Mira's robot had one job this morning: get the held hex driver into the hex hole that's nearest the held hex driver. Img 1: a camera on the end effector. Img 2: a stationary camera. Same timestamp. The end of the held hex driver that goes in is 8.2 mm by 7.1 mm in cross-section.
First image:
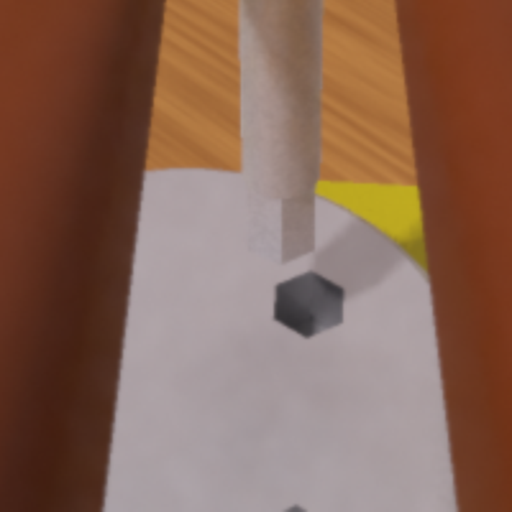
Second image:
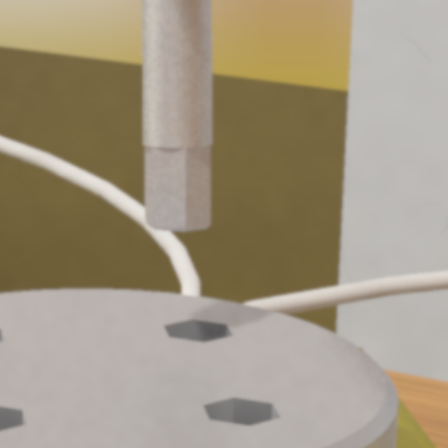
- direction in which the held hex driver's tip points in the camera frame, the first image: [0.00, 0.85, 0.52]
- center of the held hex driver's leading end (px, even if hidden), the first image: (281, 239)
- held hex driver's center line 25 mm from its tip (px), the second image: (176, 17)

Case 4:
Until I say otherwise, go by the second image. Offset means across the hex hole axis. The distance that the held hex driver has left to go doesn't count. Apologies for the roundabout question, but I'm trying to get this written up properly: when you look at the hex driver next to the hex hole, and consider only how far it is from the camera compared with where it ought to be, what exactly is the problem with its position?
It's too close to the camera

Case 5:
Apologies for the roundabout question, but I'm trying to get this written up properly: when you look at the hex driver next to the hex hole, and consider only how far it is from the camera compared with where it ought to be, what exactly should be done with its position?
Move it farther from the camera
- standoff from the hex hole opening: 1.35 cm
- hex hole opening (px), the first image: (309, 303)

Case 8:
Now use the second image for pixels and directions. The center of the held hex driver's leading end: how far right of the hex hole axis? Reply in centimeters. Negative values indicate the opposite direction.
-0.28

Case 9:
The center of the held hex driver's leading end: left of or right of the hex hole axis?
left

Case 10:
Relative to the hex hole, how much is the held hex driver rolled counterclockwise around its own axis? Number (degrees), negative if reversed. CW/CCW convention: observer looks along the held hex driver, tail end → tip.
4
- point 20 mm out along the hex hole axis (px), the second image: (203, 171)
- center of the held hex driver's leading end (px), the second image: (177, 227)
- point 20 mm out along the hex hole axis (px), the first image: (311, 193)
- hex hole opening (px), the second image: (198, 330)
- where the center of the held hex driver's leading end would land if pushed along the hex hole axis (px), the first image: (280, 312)

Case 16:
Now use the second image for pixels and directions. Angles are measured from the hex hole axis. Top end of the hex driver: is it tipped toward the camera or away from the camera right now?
away

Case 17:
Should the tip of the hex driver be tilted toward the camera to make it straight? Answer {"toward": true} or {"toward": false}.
{"toward": false}
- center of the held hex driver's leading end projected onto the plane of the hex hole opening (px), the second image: (174, 334)

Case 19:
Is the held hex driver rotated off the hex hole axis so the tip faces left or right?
right

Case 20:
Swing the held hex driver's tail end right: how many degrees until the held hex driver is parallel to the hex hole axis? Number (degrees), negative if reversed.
2
